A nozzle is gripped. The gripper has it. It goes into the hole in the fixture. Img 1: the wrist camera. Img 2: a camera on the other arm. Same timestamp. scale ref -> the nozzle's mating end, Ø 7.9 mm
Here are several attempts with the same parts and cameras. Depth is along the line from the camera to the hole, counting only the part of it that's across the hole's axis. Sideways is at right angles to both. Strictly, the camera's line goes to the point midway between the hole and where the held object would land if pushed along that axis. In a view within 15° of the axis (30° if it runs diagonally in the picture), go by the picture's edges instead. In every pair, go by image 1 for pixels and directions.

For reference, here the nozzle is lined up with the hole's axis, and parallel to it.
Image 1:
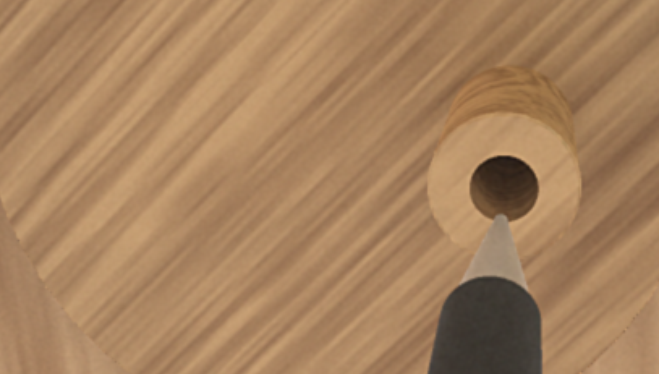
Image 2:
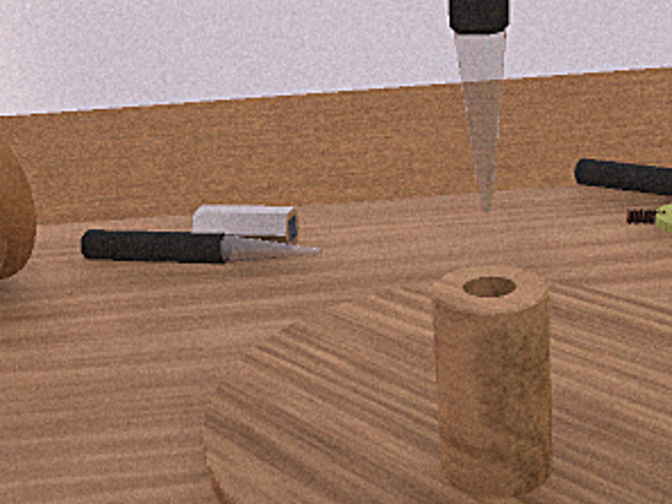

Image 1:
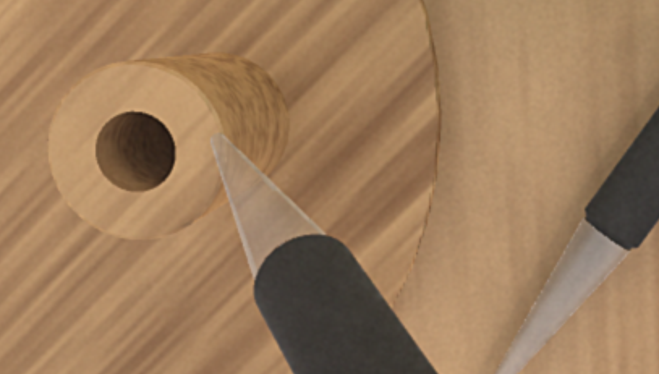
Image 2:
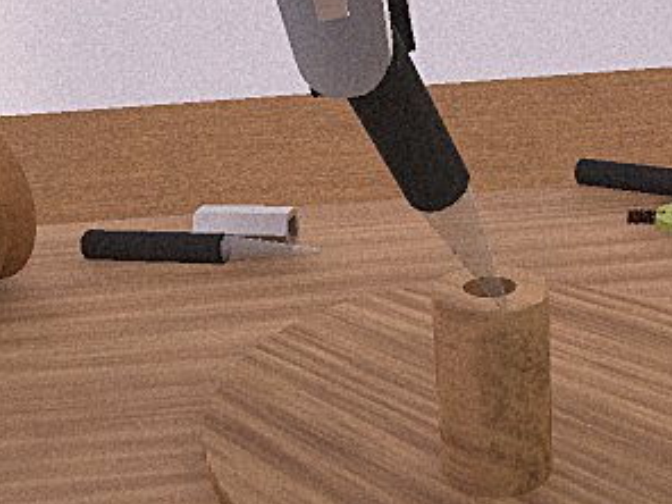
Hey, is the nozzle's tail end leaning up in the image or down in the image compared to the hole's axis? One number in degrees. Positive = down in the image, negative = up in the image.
+27

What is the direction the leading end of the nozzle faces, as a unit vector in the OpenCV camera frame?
[-0.44, -0.42, 0.79]

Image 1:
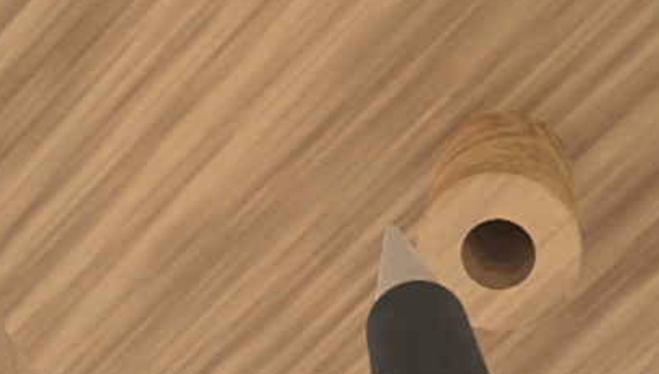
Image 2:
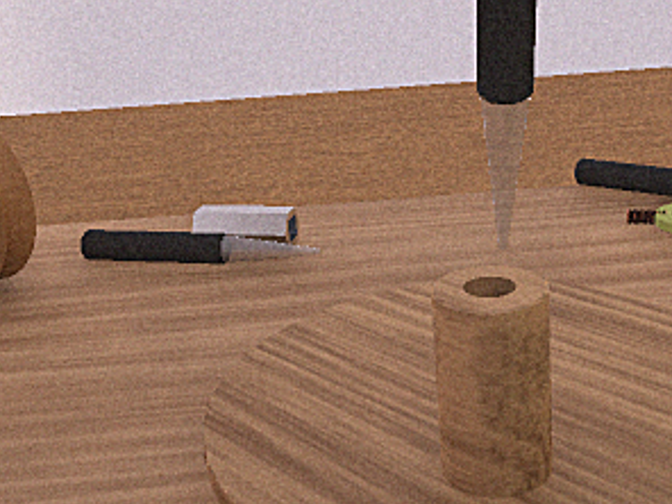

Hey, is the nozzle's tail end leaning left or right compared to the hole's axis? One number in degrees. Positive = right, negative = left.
+11

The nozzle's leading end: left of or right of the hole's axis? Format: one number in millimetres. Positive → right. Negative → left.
-12

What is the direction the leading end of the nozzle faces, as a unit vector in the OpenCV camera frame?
[-0.15, -0.23, 0.96]

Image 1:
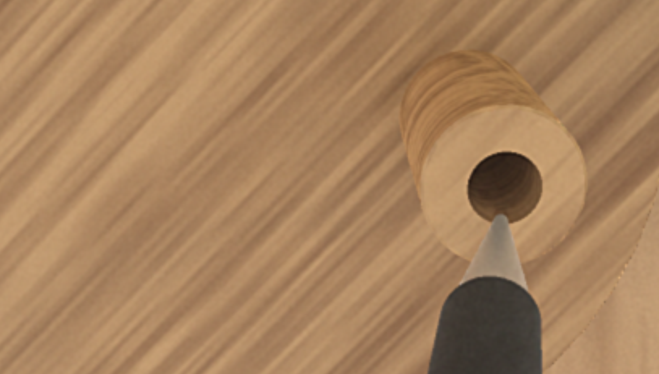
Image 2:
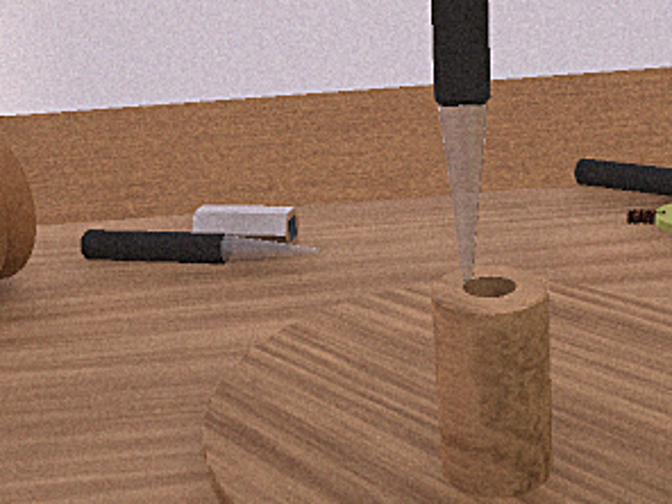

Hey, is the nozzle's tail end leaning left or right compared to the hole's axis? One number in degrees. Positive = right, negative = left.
-9

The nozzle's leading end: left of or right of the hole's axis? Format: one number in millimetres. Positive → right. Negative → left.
-2

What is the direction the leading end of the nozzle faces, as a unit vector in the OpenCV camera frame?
[0.05, -0.26, 0.97]

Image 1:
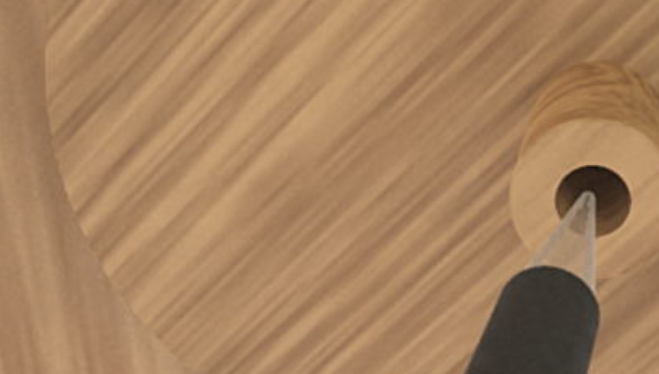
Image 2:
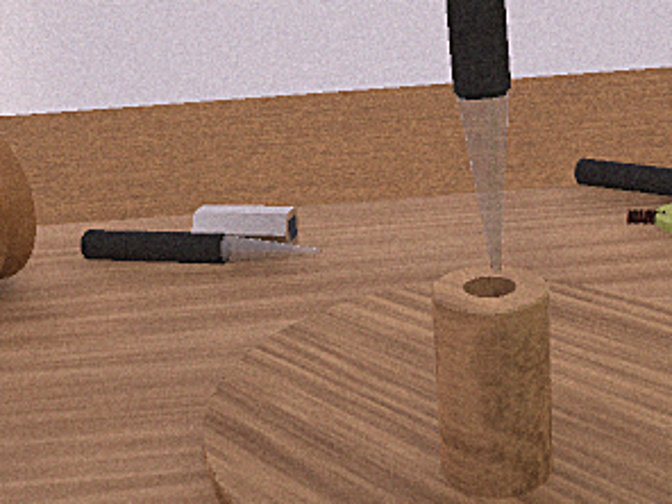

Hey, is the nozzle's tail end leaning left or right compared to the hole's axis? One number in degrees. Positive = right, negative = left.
-5

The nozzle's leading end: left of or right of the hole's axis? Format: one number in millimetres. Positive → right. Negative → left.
-1

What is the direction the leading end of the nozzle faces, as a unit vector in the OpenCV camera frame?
[0.20, -0.31, 0.93]

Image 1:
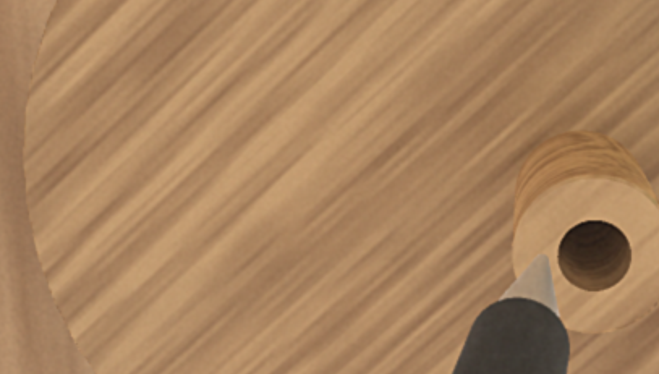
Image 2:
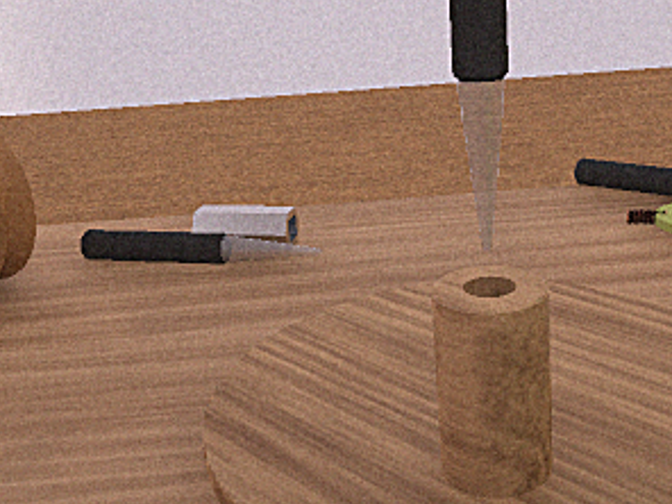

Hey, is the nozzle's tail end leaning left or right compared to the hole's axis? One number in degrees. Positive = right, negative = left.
-5

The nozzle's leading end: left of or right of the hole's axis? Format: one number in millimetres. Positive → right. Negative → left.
-6

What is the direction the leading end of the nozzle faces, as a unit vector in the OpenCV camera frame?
[0.12, -0.17, 0.98]
